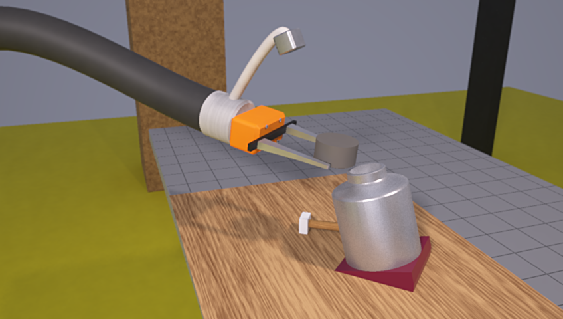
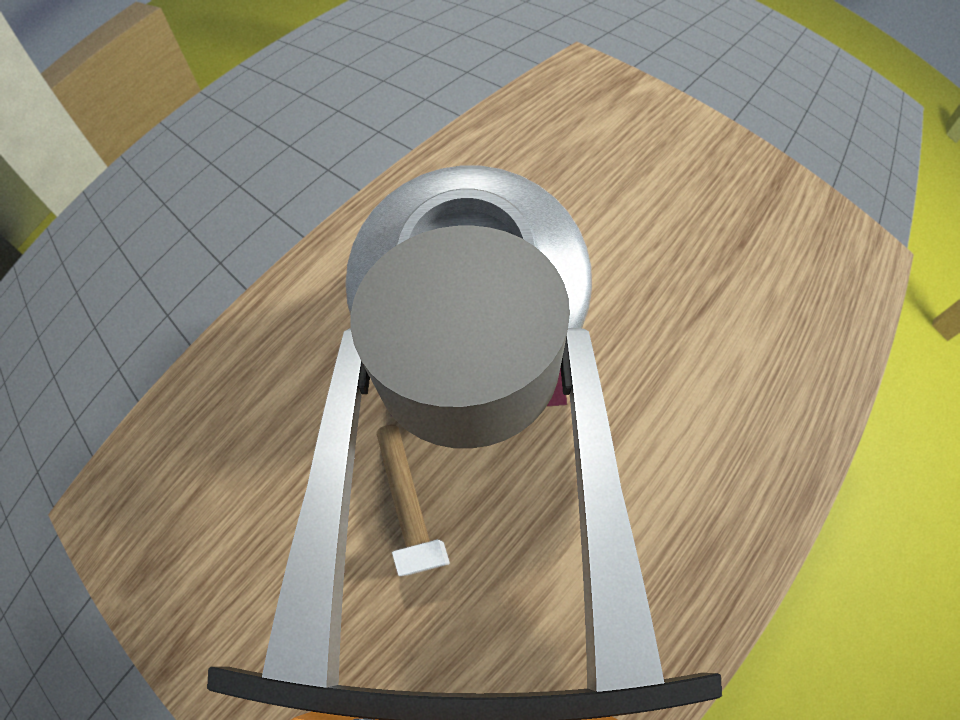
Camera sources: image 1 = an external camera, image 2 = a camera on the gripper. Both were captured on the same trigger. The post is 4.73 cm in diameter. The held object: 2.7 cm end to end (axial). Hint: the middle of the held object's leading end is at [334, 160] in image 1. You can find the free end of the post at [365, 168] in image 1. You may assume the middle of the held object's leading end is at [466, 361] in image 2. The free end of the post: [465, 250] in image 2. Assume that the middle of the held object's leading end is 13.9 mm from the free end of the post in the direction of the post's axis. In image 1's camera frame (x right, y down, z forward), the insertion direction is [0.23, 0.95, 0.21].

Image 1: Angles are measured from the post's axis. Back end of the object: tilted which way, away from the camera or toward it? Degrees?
Toward the camera, 8°
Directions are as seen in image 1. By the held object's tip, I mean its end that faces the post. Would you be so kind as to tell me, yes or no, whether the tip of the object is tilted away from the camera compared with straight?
Yes
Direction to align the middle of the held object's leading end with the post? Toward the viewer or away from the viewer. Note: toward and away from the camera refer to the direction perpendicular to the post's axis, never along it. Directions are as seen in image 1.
toward
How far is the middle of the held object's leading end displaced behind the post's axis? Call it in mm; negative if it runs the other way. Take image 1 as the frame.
16.6
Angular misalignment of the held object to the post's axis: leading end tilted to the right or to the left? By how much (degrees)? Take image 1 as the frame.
left, 19 deg
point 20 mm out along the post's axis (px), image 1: [362, 152]
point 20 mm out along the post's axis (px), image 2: [462, 225]
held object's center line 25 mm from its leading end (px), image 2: [459, 310]
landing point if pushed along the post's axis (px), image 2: [468, 367]
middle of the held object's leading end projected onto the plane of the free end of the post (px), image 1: [336, 171]
